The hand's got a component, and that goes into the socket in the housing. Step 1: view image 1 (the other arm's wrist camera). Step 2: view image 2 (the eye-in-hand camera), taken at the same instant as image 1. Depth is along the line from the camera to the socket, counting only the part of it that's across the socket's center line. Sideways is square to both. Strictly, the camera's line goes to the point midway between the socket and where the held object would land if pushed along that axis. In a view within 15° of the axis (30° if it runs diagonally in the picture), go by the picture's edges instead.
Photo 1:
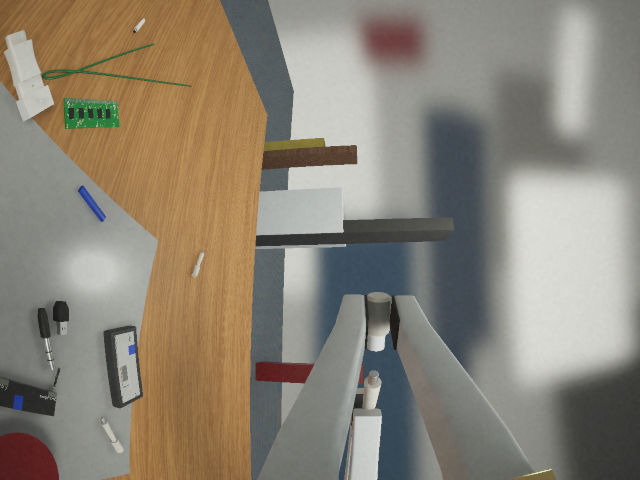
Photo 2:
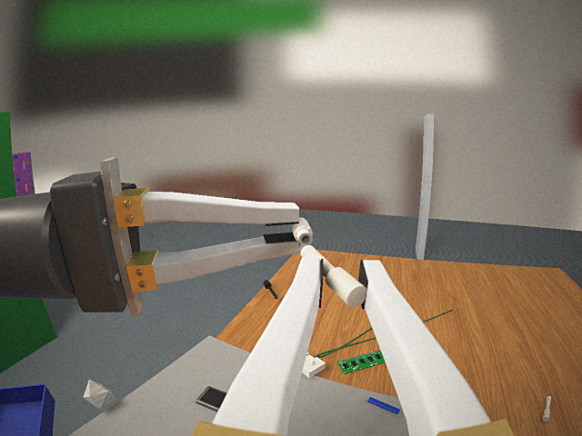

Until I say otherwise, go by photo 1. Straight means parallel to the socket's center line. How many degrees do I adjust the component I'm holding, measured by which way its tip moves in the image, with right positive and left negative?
-2°

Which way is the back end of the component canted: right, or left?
It's canted left.

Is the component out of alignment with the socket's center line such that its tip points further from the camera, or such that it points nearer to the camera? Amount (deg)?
16° nearer

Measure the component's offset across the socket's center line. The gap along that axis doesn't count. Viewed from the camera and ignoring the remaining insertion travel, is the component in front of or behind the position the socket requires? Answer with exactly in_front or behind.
in_front

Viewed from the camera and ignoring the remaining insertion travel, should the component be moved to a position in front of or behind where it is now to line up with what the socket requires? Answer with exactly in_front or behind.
behind
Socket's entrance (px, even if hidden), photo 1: (375, 346)
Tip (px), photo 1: (374, 373)
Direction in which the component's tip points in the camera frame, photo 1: [-0.01, -0.90, -0.43]
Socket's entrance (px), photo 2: (305, 239)
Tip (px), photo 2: (302, 247)
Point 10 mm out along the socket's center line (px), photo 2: (308, 246)
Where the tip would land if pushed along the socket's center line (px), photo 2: (299, 239)
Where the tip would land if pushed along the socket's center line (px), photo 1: (376, 350)

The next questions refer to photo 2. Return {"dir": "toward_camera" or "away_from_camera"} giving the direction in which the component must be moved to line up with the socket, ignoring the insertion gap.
{"dir": "away_from_camera"}
